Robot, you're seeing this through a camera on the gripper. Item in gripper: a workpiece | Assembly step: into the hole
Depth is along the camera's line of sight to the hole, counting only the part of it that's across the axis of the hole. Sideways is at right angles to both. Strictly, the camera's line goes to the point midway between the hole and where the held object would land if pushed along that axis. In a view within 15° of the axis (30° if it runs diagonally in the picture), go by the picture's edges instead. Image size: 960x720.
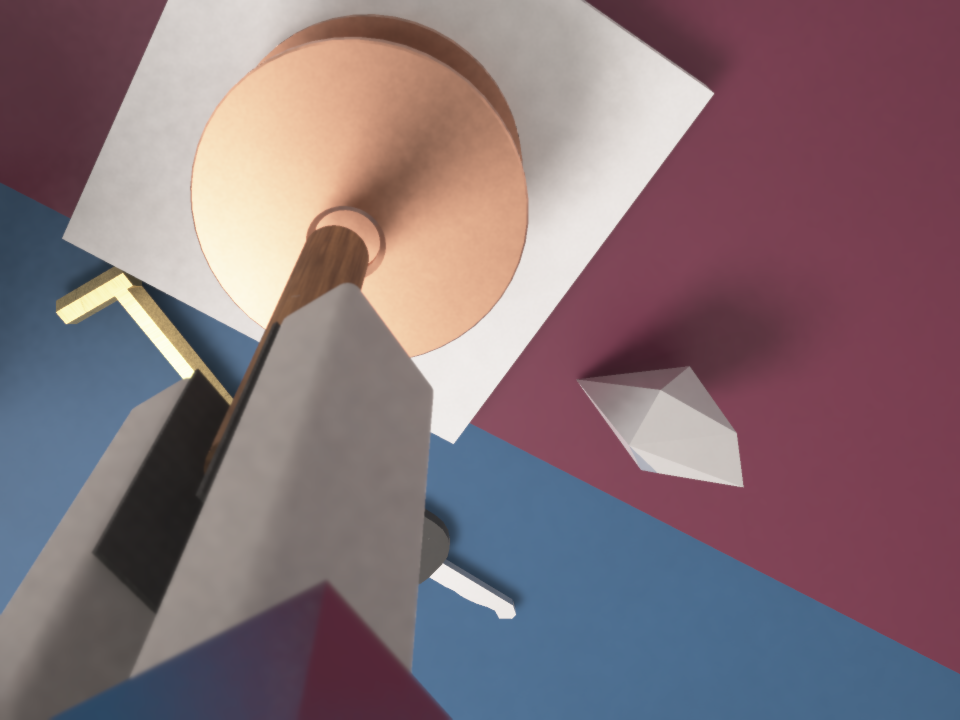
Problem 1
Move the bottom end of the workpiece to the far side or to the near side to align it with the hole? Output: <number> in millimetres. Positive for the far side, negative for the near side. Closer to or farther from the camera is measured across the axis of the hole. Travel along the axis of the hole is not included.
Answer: -1.4

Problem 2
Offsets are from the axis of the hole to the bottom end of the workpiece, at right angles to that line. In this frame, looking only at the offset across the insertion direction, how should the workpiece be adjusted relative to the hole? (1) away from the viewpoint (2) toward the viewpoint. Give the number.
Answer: 2

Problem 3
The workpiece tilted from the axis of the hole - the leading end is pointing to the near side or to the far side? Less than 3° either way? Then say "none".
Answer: none

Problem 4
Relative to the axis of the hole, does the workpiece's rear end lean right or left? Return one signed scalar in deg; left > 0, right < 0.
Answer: +0.2

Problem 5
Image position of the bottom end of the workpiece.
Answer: [335, 256]

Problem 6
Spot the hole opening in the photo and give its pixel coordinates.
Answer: [345, 244]

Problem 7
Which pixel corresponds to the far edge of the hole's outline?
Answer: [336, 272]

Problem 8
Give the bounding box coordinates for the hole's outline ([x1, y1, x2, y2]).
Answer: [312, 212, 379, 274]

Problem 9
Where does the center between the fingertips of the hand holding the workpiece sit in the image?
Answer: [281, 402]

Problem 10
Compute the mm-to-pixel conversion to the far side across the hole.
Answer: 4.8

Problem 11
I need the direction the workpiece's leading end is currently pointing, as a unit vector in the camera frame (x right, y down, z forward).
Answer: [0.00, -0.47, 0.88]

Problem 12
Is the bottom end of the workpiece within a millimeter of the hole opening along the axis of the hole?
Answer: No

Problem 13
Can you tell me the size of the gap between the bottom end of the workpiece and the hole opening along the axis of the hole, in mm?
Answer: 4.0 mm

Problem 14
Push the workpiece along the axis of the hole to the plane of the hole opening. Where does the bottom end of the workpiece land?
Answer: [338, 248]

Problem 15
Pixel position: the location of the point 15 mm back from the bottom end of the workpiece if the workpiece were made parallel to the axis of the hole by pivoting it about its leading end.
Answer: [324, 289]
